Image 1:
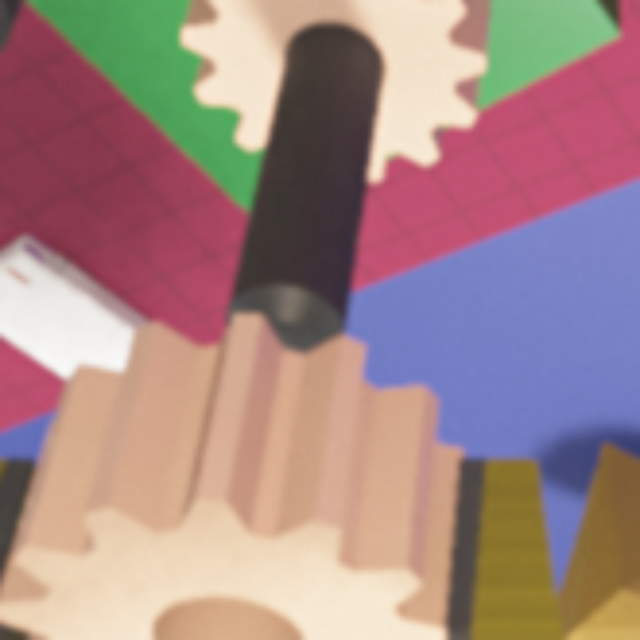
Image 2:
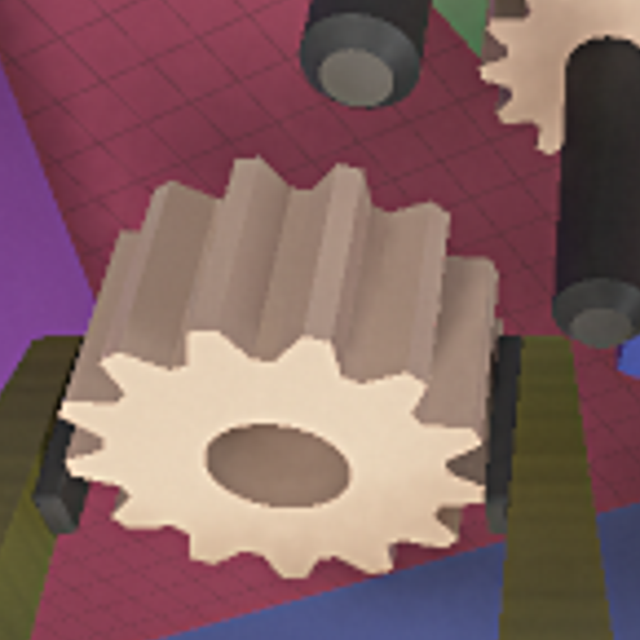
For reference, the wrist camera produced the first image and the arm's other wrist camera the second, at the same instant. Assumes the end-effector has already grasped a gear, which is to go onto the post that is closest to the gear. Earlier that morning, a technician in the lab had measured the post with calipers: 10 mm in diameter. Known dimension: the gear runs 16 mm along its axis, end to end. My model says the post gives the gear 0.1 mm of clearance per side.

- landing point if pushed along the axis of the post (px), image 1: (294,286)
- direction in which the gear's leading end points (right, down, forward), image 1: [-0.01, -0.76, 0.65]
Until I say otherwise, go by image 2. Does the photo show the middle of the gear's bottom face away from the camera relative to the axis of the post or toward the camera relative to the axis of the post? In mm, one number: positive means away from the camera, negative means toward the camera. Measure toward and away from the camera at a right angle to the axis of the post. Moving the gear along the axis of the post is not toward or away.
+7
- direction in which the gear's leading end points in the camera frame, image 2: [0.01, -0.76, 0.65]
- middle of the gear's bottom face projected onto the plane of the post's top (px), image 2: (344,140)
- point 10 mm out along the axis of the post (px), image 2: (340,161)
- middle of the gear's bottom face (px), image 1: (262,459)
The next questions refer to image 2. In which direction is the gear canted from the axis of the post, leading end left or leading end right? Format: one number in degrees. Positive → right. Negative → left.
+0.2
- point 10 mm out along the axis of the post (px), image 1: (265,435)
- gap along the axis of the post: 18 mm
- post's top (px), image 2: (356,78)
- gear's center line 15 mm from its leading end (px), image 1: (231,629)
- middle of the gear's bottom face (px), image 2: (312,299)
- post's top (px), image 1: (282,345)
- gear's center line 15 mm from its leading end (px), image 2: (280,457)
